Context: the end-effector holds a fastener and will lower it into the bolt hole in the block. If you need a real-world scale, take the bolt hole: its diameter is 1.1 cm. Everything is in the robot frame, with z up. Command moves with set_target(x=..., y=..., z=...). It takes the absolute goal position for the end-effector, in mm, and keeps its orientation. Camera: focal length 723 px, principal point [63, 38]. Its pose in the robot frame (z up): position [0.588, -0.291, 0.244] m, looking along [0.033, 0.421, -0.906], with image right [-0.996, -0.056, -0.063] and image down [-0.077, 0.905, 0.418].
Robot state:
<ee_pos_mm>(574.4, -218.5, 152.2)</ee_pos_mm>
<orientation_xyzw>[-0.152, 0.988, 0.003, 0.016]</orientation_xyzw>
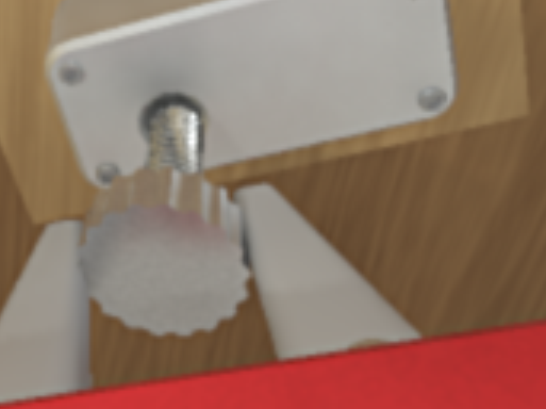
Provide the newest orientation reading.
[-0.152, 0.988, 0.003, 0.016]
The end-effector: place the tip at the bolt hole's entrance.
set_target(x=574.7, y=-216.9, z=147.6)
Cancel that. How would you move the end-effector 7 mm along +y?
set_target(x=574.4, y=-211.5, z=152.2)
